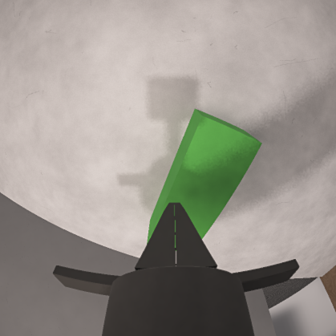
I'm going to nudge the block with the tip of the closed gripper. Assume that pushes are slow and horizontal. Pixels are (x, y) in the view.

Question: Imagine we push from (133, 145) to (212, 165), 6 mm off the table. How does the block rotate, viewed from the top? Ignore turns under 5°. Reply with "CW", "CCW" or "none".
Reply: CW
